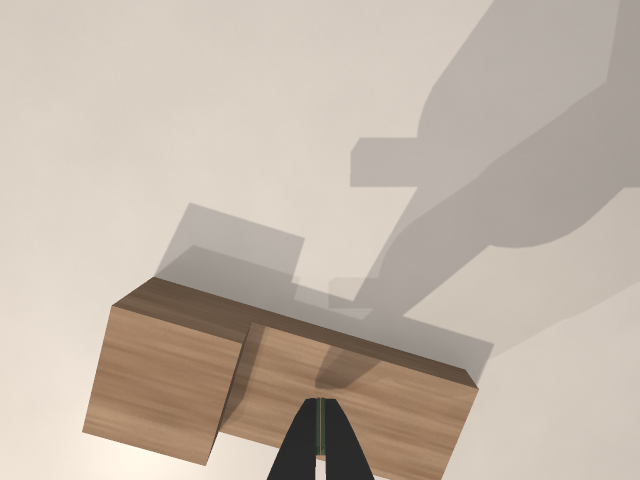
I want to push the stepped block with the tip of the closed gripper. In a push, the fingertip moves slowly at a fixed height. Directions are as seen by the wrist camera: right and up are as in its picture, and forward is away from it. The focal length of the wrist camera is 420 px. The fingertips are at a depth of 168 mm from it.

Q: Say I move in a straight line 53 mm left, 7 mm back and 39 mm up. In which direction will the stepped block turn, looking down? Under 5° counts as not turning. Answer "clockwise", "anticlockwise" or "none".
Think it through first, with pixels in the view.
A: The push goes from (320, 402) to (181, 307).
In the view, it goes mostly left.
The center of mass is at (262, 382). Projected to the push's height, it's at (259, 393).
The push's line passes above the center of mass.
Pushing left, above the center of mass, turns it counterclockwise.
Answer: anticlockwise
